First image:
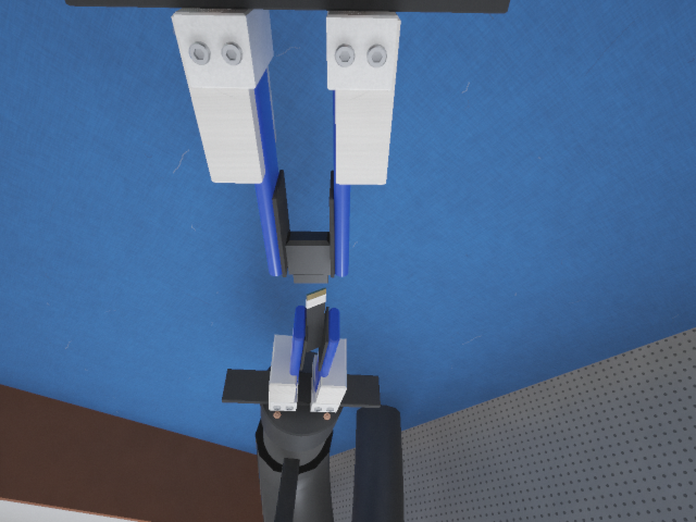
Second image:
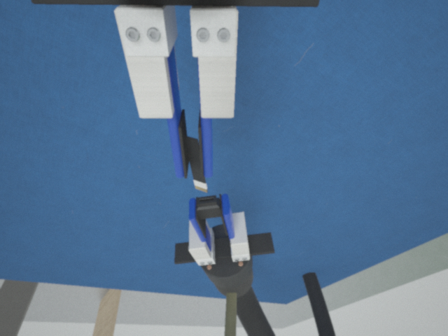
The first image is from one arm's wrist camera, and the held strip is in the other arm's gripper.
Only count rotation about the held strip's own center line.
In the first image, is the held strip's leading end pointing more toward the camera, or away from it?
toward

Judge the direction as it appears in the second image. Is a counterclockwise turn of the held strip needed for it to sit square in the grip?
yes
